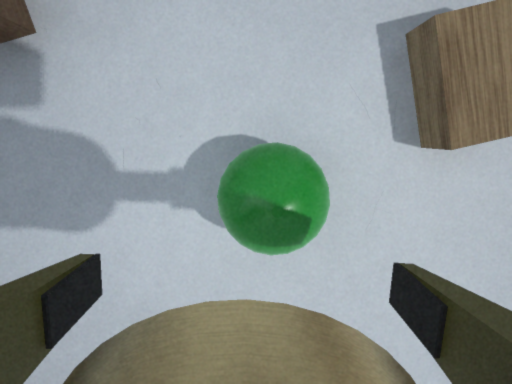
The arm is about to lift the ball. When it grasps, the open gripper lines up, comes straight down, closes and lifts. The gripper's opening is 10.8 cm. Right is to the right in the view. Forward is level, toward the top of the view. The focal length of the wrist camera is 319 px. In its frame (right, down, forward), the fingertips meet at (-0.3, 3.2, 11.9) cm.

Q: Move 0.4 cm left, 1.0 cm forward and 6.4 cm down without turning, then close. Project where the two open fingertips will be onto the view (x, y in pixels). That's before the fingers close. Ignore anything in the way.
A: (146, 208) and (337, 214)

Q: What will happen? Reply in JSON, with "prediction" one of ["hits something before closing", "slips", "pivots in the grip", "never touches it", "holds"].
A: {"prediction": "holds"}
